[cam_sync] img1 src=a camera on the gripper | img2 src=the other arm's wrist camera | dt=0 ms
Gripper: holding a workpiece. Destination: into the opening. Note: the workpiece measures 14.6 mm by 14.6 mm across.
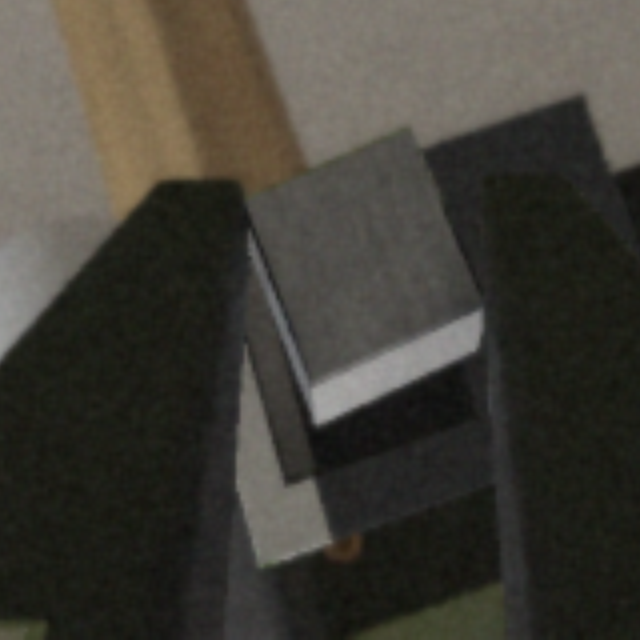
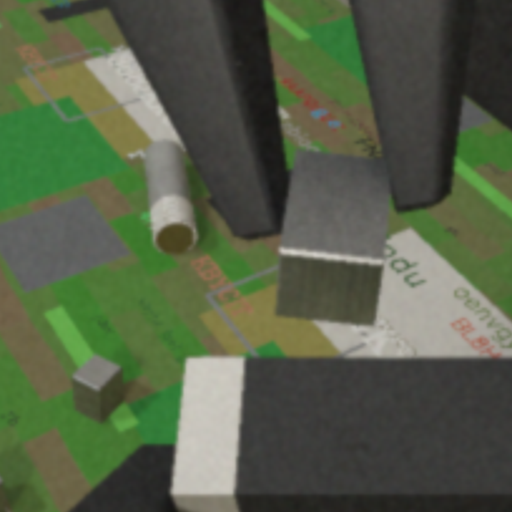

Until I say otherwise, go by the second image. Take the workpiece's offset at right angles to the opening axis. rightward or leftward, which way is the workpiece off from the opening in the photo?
rightward
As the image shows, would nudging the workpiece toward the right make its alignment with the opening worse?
Yes
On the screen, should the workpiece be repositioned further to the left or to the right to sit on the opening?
It should be repositioned further to the left.
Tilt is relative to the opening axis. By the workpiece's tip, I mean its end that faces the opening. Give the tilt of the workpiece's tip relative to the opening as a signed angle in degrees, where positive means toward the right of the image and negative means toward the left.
-4°
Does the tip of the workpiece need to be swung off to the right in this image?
Yes.
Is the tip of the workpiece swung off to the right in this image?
No.
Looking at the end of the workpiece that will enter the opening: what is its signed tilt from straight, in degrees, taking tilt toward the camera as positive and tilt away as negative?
12°
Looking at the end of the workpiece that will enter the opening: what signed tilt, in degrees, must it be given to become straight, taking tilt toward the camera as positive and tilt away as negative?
-12°
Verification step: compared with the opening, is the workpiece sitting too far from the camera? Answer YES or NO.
YES
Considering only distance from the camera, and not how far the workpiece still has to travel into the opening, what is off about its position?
It is too far from the camera
